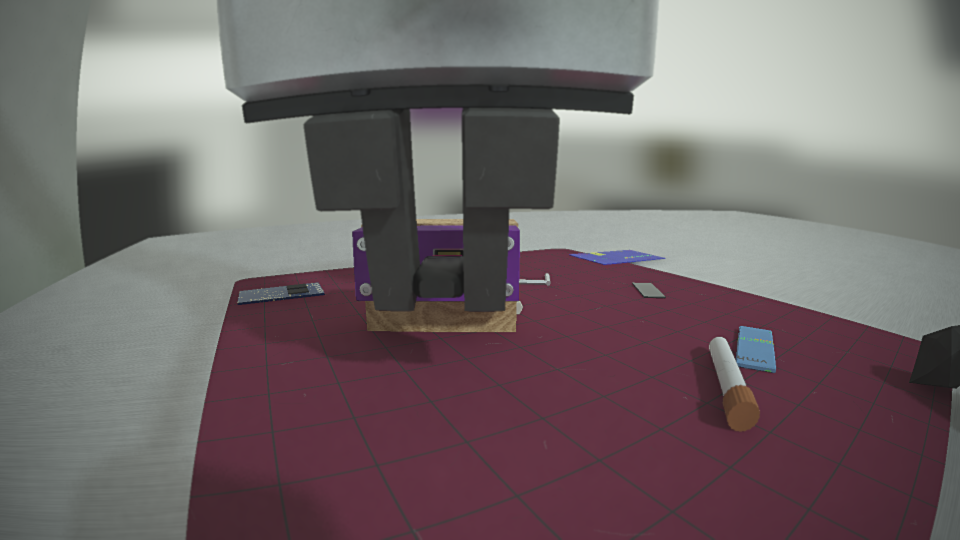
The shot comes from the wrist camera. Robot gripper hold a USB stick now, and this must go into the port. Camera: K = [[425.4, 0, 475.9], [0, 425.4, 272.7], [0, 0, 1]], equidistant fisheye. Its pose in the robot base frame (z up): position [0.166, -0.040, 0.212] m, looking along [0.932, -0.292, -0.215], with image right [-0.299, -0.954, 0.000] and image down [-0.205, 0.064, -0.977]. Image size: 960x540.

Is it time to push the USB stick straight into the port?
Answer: Yes. It's lined up and straight, so push it straight in.
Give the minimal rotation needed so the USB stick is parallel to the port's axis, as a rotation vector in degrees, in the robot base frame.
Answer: [0, 0, 0]
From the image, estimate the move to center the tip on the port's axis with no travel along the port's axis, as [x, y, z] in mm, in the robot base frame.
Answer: [0.0, 0.0, 0.0]
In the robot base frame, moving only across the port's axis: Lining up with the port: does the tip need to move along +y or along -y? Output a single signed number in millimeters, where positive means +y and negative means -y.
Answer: 0.0
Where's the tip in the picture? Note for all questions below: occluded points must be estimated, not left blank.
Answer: (447, 260)
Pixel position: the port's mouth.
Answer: (449, 255)
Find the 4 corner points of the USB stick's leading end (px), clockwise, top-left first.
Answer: (432, 255), (462, 255), (462, 266), (432, 266)
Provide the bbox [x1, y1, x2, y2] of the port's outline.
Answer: [434, 250, 463, 261]
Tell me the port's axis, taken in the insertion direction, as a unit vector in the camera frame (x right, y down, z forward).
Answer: [0.00, -0.21, 0.98]
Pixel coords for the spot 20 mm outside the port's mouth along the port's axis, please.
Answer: (445, 265)
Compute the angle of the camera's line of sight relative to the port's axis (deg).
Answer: 11
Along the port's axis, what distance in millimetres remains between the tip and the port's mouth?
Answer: Hard to tell when looking along the axis: roughly 0 to 18 mm. A side view would settle it.
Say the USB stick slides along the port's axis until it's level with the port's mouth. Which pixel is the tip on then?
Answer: (449, 255)
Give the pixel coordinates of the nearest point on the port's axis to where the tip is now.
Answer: (447, 260)
